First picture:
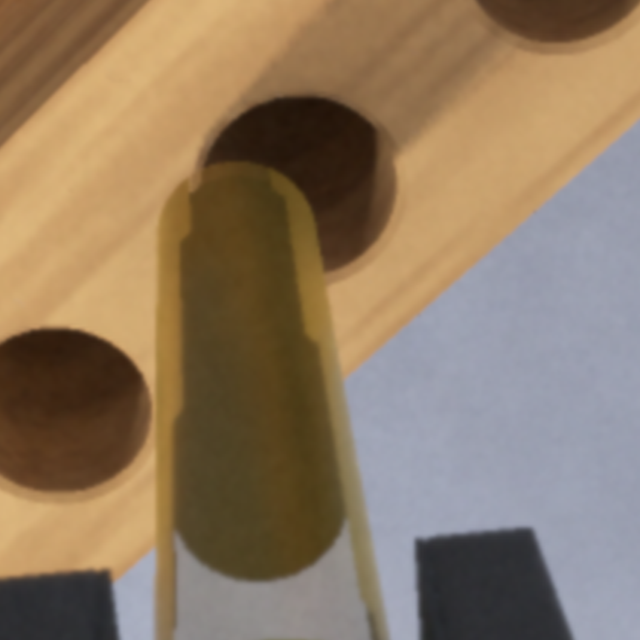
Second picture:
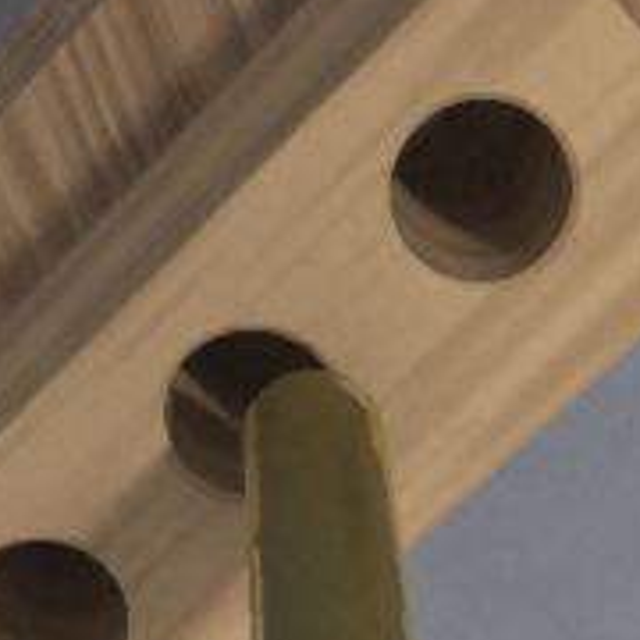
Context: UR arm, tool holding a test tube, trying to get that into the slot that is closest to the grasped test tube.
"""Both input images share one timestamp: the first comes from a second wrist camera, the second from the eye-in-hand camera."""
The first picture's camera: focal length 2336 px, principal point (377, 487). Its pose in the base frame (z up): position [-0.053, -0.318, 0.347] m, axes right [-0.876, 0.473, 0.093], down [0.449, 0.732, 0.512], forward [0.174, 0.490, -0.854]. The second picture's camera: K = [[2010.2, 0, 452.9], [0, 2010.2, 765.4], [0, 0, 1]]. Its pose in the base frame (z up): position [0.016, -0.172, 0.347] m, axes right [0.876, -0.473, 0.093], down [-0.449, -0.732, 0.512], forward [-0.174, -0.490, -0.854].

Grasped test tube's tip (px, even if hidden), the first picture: (236, 234)
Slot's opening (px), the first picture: (299, 192)
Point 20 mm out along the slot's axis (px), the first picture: (315, 288)
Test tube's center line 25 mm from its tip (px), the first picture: (245, 338)
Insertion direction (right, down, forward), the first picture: [-0.09, -0.51, 0.85]
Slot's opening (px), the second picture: (252, 417)
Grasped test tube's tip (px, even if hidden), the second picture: (313, 430)
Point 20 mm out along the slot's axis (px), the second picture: (254, 495)
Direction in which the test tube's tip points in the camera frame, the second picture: [-0.10, -0.59, 0.80]
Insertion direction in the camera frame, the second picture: [-0.09, -0.51, 0.85]
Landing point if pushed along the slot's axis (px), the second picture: (311, 406)
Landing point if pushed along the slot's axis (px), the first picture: (233, 204)
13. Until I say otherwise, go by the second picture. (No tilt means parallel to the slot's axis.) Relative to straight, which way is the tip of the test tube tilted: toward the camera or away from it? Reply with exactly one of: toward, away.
toward
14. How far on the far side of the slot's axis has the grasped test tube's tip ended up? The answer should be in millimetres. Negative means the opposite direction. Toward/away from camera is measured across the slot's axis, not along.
-0.9
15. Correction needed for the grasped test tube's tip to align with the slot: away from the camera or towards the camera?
Away
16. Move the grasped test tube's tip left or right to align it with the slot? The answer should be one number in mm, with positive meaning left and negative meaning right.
6.1
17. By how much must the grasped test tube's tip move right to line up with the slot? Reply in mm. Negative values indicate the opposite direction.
-6.1
